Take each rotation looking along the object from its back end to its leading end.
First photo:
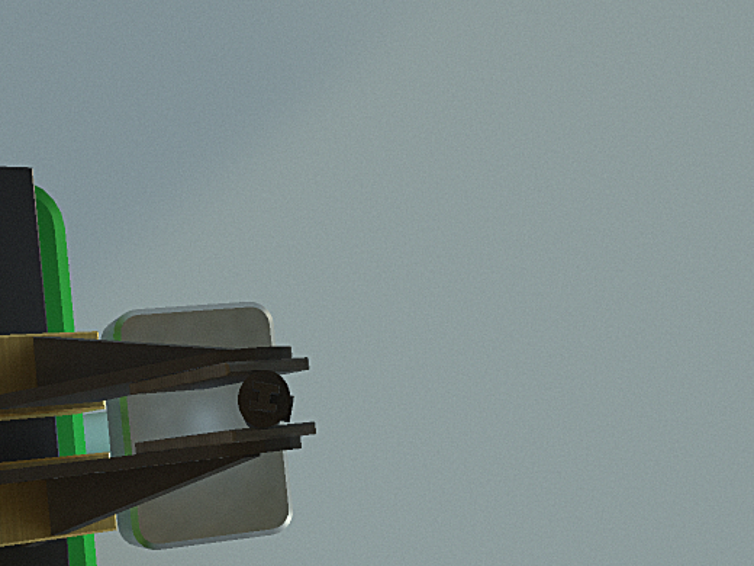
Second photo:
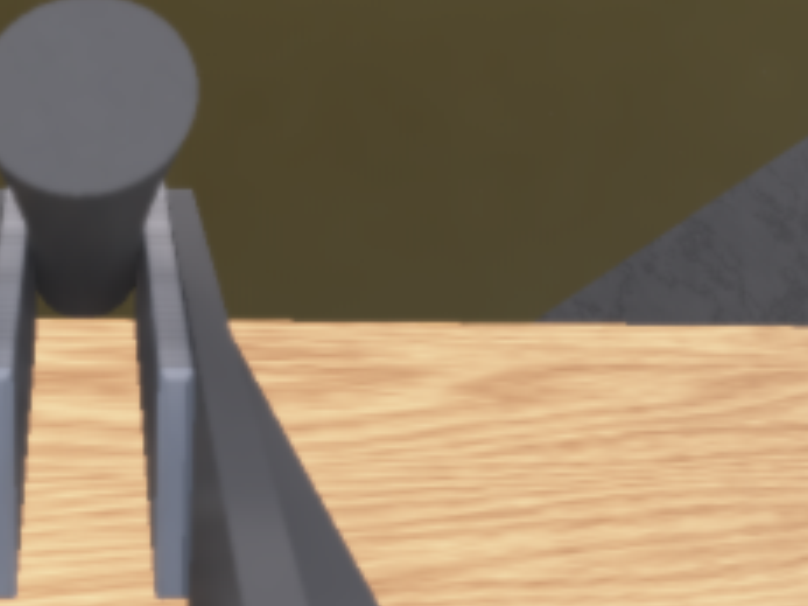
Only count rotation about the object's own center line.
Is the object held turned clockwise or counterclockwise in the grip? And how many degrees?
16° counterclockwise
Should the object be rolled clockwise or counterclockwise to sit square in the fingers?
clockwise
